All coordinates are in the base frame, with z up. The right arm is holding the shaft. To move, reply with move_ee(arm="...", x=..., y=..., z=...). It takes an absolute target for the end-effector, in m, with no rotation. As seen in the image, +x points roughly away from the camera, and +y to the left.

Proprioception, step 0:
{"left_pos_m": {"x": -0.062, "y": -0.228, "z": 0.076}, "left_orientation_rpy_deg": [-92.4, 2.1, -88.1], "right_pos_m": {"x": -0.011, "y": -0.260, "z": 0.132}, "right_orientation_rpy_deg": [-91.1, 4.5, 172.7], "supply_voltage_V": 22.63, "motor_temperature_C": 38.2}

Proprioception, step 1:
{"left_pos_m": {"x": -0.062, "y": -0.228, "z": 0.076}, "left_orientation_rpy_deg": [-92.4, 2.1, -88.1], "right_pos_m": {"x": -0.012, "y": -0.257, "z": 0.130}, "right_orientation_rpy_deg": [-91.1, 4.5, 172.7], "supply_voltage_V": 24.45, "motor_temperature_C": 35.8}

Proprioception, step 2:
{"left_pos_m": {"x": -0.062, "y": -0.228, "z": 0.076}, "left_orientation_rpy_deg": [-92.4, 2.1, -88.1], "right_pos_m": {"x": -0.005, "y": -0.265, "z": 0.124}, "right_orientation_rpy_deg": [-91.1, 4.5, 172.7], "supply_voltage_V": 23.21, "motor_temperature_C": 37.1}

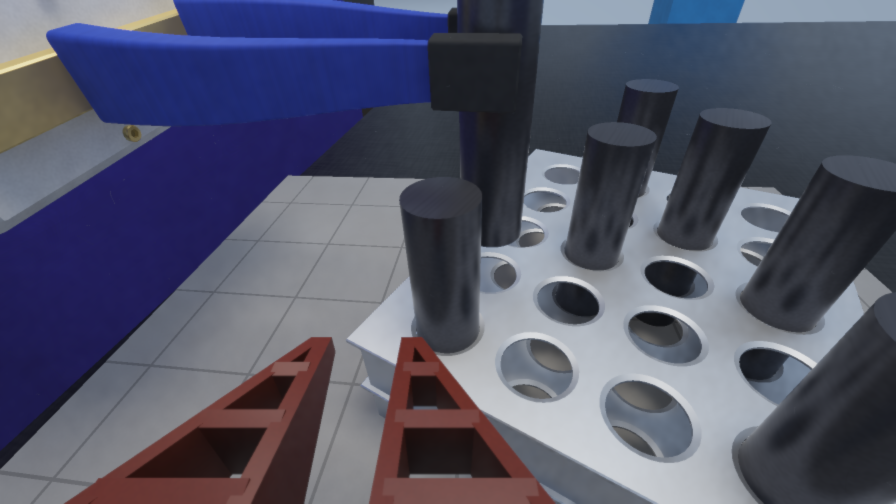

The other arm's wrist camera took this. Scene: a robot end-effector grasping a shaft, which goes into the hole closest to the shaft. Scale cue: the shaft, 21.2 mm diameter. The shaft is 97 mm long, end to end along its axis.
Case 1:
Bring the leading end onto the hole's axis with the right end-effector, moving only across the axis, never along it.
move_ee(arm="right", x=-0.005, y=-0.265, z=0.124)
